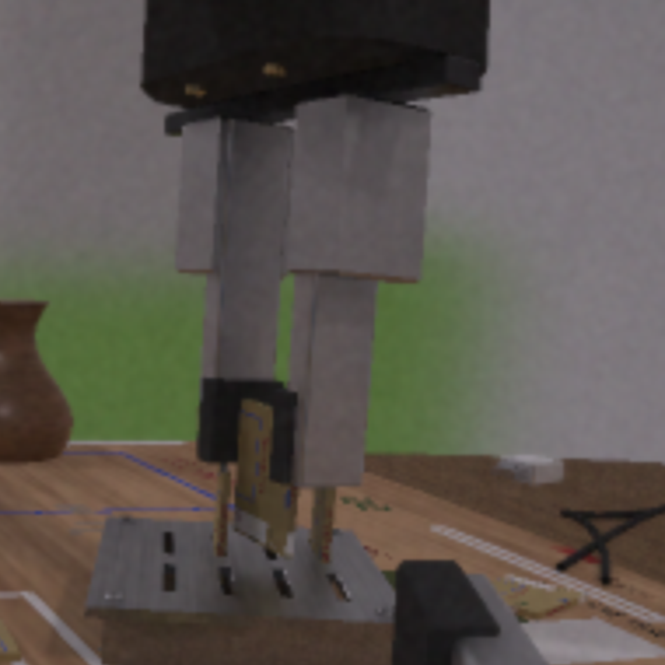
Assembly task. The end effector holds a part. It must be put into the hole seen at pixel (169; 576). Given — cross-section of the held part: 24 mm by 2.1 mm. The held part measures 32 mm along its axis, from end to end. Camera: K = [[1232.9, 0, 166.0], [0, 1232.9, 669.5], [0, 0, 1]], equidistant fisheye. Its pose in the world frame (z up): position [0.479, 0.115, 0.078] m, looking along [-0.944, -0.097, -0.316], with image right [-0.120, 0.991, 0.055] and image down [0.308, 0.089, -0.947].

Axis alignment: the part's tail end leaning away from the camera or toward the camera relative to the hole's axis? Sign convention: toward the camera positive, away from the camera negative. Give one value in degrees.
+4
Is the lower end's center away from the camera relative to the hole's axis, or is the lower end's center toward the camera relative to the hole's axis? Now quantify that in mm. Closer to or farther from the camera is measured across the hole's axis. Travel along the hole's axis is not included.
Unclear from this view: probably between 15.0 mm away and 29.0 mm away. A closer look or another angle would help.
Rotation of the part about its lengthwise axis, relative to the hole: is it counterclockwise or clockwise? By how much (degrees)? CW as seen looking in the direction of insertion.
Counterclockwise, 27°
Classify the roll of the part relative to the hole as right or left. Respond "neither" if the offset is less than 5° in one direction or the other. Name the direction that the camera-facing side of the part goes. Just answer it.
Right
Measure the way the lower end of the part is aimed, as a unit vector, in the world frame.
[-0.07, -0.01, -1.00]
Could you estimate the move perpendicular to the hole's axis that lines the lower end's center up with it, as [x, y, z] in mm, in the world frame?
[23.1, -18.6, 0.0]
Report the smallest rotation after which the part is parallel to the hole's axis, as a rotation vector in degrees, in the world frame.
[0, -4, 0]
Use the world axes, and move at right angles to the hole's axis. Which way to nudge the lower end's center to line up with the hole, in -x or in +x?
+x
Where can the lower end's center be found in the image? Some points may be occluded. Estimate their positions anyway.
(261, 543)
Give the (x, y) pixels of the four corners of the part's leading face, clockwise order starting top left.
(232, 529), (239, 529), (292, 558), (285, 559)
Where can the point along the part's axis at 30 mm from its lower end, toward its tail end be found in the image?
(271, 416)
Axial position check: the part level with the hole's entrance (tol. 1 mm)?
No
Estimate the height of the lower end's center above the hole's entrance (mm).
3.9 mm
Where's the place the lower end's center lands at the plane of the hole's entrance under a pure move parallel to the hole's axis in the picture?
(260, 560)
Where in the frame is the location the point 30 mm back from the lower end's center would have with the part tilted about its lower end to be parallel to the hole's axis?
(270, 415)
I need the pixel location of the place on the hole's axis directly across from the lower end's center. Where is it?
(170, 558)
